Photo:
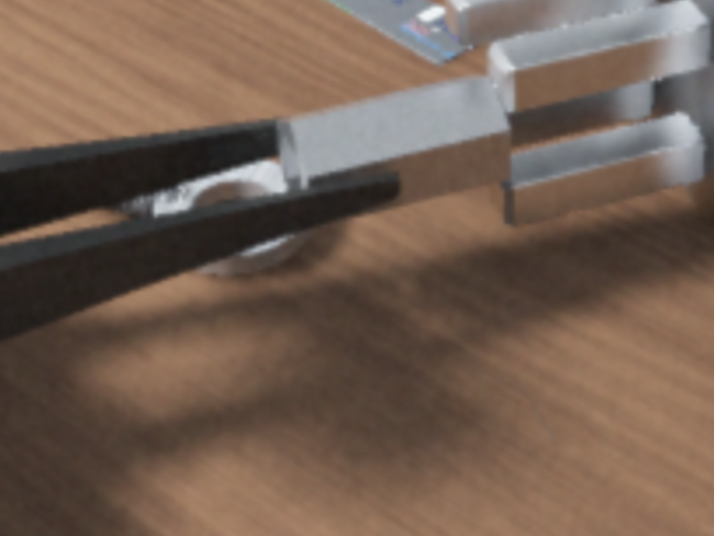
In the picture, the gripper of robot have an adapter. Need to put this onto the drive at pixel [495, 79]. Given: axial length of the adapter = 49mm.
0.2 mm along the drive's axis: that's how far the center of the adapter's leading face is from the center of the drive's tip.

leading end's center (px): (492, 126)
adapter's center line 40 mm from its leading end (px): (329, 164)
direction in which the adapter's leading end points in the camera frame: [0.93, -0.19, 0.33]
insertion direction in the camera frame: [0.93, -0.19, 0.33]
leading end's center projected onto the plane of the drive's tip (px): (492, 126)
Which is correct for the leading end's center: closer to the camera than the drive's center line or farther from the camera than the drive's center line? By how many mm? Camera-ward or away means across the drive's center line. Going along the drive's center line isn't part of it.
Unclear from this view: probably between 2 mm farther and 14 mm farther. A closer look or another angle would help.
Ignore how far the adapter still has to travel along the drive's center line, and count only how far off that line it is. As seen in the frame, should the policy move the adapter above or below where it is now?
Above
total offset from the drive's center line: 15 mm
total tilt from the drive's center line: 0°
